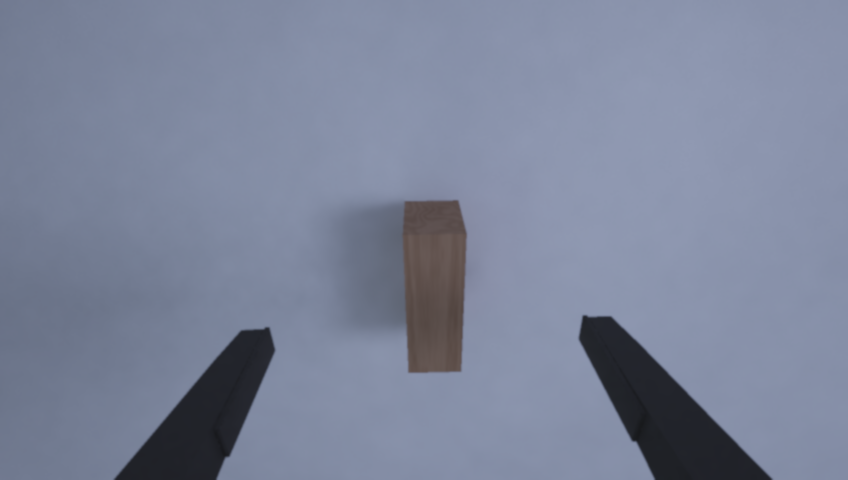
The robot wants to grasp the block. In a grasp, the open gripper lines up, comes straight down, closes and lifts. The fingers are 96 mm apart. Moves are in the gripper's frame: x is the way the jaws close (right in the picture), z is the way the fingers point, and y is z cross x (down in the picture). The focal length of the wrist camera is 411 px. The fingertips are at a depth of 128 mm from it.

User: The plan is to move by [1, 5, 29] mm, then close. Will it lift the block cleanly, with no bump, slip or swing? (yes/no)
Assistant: yes

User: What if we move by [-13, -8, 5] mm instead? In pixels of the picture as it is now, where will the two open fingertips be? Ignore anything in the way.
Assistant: [230, 310] and [535, 299]

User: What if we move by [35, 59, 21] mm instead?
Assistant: [398, 410] and [624, 401]

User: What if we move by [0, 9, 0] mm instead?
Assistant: [279, 359] and [577, 348]

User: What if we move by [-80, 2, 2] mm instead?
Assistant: [24, 349] and [325, 338]
